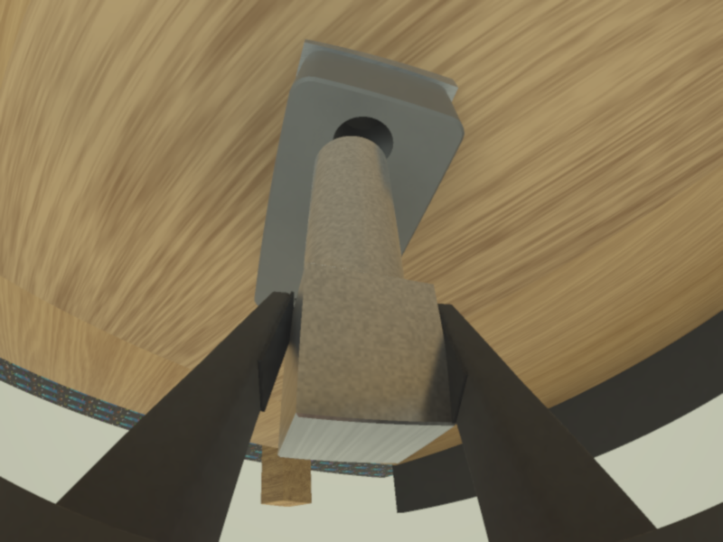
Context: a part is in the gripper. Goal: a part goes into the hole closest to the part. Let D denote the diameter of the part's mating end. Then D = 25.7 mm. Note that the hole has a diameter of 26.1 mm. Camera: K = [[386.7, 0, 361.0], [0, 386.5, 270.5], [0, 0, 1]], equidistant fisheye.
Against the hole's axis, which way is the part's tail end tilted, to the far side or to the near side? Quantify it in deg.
0°
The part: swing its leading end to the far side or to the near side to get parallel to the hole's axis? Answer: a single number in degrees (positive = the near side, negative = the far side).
0
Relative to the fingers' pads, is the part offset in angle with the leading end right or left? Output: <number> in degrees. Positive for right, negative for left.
-4
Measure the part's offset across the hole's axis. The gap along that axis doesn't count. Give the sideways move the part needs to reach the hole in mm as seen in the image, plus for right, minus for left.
+4.4 mm
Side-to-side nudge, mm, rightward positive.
4.4 mm
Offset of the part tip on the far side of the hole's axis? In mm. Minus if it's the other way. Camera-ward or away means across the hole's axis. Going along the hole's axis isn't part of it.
-7.6
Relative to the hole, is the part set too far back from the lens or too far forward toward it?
Too far forward toward the lens, 7.6 mm.
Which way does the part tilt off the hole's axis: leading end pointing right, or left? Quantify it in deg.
left, 2°
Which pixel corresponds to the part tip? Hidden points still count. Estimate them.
(350, 165)
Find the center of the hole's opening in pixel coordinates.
(363, 143)
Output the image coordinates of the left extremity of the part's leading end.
(318, 165)
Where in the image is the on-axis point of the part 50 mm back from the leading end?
(353, 271)
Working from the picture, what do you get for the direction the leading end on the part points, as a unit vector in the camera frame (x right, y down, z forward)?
[-0.03, -0.75, 0.67]
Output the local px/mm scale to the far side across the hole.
2.0
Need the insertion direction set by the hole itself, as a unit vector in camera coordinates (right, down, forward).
[0.01, -0.74, 0.67]
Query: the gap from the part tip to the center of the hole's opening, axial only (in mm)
30.5 mm
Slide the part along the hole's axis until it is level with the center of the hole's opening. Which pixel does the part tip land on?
(353, 127)
